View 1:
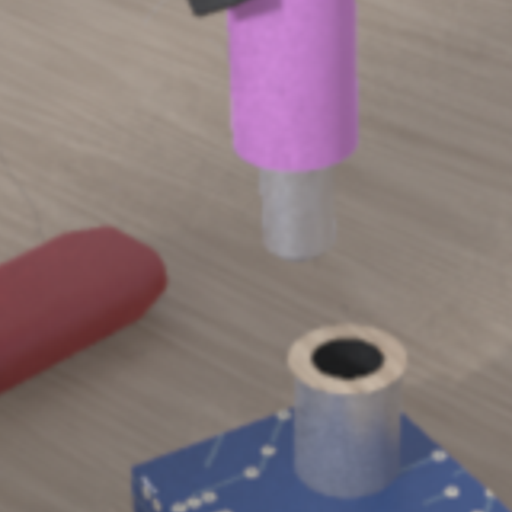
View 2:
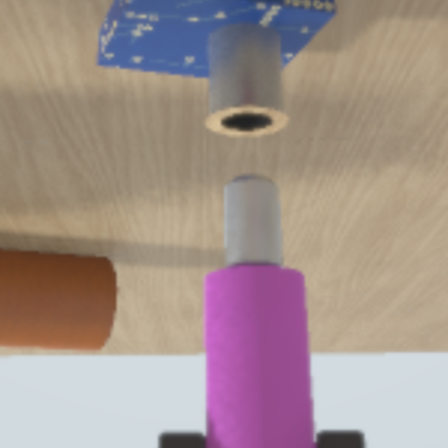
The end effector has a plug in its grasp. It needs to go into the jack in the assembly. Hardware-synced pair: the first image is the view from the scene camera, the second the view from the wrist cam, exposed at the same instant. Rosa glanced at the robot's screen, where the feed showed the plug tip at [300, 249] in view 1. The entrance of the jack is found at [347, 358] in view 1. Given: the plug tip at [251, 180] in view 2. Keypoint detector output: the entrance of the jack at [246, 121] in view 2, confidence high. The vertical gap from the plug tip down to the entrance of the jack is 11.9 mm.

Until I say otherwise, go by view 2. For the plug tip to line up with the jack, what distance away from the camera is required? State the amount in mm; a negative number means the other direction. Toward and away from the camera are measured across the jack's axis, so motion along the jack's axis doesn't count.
7.2
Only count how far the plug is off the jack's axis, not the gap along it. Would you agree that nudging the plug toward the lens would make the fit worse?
Yes
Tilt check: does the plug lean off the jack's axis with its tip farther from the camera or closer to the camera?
farther
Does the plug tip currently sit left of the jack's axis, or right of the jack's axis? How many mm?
right, 0.3 mm
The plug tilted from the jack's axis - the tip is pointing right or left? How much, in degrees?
0°
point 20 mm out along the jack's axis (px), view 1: [347, 209]
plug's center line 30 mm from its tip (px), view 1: [291, 11]
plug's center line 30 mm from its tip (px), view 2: [259, 404]
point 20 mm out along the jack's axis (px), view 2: [251, 247]
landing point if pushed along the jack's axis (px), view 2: [248, 105]
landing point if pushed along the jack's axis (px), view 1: [300, 335]
